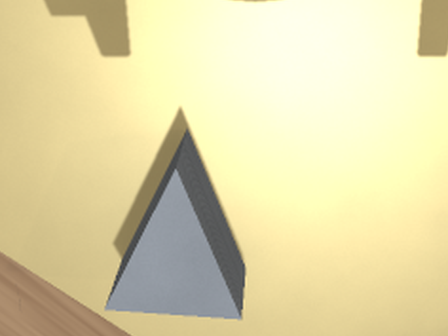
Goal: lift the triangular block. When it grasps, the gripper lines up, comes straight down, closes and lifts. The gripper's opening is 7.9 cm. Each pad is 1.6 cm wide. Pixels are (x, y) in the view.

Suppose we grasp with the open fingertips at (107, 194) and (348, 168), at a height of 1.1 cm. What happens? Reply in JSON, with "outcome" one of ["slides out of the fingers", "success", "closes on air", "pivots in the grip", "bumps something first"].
{"outcome": "success"}
